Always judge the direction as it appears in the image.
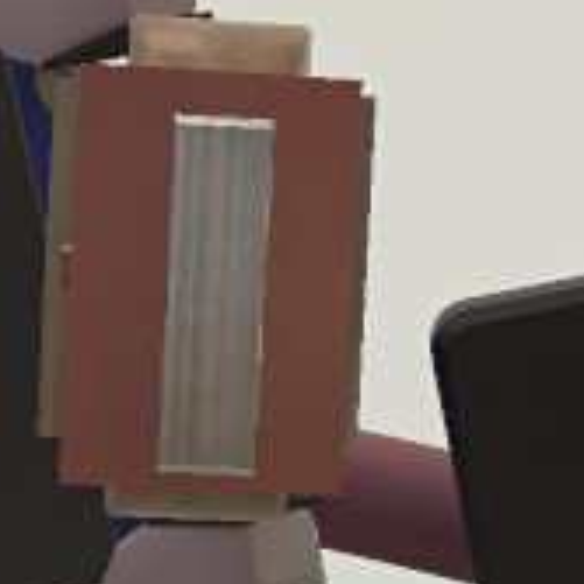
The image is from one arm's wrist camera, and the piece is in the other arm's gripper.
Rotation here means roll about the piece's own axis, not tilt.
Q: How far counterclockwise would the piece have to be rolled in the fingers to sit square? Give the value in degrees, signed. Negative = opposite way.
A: +16
